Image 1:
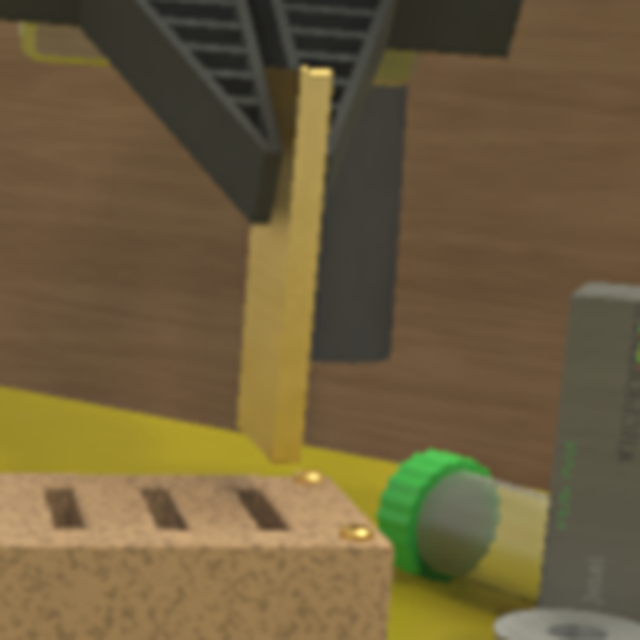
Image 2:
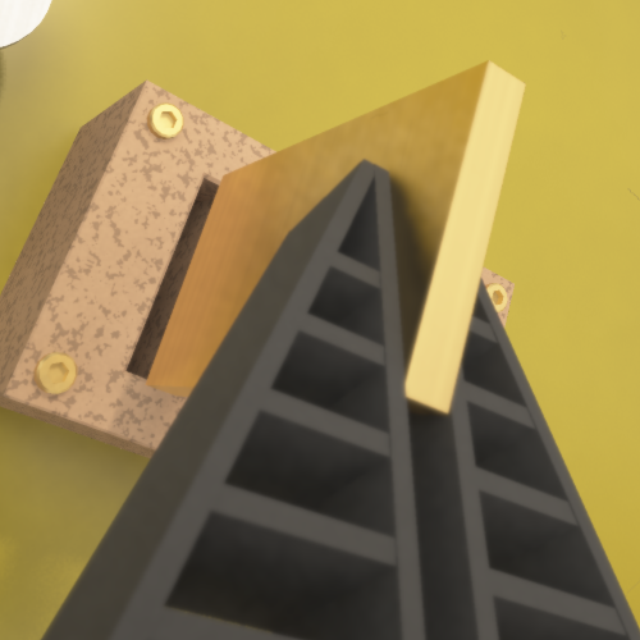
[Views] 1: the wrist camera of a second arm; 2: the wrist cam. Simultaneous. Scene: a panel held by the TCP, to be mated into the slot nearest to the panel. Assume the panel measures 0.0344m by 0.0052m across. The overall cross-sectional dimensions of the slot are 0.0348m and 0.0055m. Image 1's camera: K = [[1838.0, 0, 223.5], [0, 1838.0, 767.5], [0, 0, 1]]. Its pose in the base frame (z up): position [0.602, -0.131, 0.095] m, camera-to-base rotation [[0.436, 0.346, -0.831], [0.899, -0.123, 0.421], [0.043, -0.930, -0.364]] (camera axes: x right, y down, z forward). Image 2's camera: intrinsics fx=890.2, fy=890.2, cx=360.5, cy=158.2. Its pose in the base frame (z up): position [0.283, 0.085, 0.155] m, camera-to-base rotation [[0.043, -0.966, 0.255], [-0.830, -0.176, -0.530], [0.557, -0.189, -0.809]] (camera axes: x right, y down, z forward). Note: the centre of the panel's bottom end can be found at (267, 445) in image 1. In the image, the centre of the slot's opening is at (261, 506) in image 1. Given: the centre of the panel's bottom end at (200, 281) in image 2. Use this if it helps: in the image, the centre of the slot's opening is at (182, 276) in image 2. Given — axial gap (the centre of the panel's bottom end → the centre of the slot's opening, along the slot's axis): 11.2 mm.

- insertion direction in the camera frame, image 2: [-0.56, 0.19, 0.81]
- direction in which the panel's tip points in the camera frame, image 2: [-0.54, 0.19, 0.82]
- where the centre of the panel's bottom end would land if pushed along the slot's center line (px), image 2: (172, 286)
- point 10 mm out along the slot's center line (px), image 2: (207, 270)
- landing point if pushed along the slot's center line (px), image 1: (264, 504)
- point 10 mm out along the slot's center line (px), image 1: (263, 454)

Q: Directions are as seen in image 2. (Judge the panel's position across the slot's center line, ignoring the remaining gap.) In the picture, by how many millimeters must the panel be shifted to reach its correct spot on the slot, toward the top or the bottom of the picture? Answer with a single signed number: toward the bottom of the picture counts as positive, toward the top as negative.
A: -1.4 mm
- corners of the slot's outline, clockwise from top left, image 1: (232, 486), (259, 486), (293, 529), (262, 529)
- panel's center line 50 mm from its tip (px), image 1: (288, 164)

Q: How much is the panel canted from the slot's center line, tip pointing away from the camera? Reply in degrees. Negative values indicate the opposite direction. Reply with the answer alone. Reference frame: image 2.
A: 1

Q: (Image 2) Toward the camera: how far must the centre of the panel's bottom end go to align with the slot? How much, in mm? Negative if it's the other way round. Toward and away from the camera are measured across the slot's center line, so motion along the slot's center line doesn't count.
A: -2.1

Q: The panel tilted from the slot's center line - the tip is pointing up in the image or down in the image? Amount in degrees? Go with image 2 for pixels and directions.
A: 0 deg
